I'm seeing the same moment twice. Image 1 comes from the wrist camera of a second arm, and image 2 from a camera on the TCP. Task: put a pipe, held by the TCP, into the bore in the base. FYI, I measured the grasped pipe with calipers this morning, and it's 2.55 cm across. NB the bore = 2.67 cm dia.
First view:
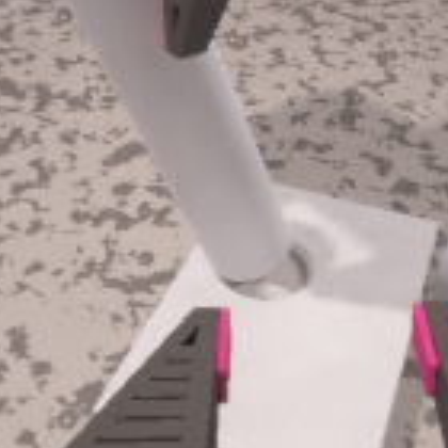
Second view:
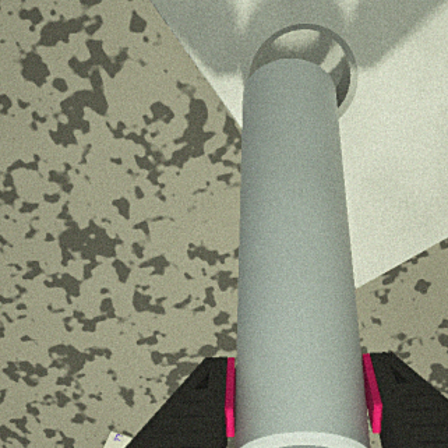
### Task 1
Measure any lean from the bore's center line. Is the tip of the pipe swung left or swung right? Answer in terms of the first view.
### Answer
It's swung right.
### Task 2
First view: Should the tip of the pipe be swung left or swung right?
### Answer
It should be swung left.
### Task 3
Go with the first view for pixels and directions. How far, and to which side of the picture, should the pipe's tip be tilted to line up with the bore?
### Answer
18° to the left
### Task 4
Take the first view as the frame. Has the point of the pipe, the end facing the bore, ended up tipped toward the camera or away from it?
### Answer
Away from it
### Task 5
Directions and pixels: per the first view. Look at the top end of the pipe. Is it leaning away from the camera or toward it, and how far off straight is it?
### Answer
Toward the camera, 15 degrees
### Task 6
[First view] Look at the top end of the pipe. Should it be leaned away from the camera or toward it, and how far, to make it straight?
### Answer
Away from the camera, 15 degrees
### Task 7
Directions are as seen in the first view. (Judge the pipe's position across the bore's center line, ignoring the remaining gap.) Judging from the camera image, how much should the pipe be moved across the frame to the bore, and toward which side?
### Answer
5.0 mm toward the right
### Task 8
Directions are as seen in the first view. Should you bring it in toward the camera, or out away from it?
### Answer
In toward the camera
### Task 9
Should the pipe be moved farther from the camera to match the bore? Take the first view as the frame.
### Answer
No
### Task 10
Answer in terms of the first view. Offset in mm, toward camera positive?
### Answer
-1.2 mm
